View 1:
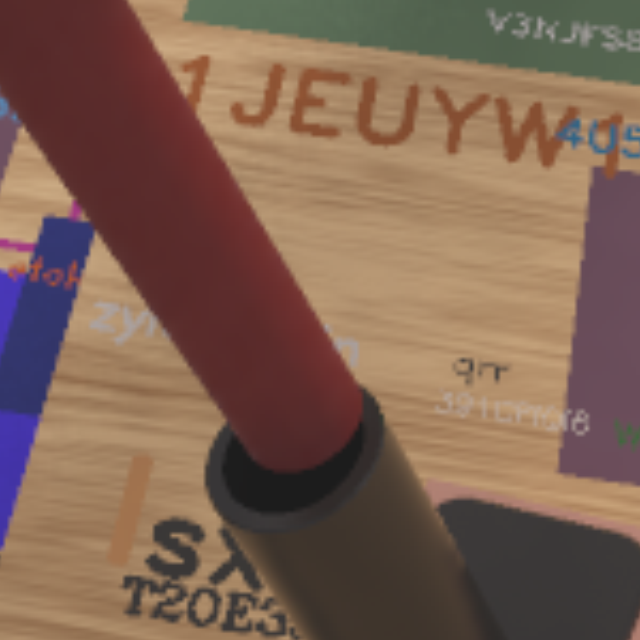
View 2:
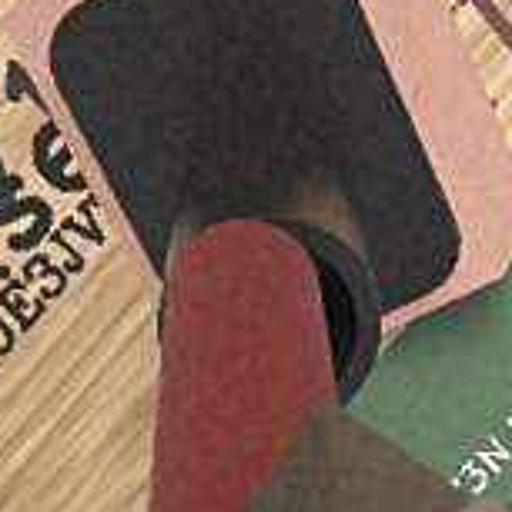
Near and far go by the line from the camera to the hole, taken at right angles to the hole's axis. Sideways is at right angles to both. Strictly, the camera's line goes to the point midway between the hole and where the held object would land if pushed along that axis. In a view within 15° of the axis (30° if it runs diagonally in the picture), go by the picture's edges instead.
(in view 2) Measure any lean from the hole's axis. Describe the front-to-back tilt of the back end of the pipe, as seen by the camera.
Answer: Leaning away from the camera
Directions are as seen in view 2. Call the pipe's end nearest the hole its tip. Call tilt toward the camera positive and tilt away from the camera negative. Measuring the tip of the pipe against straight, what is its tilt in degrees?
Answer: +2°
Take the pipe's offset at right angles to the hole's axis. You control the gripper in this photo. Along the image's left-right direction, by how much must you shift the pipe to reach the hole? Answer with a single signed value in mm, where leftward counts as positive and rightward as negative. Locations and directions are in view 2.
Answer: -2.9 mm
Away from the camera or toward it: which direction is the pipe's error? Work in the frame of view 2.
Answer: Toward the camera.
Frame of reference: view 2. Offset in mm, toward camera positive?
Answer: 3.8 mm
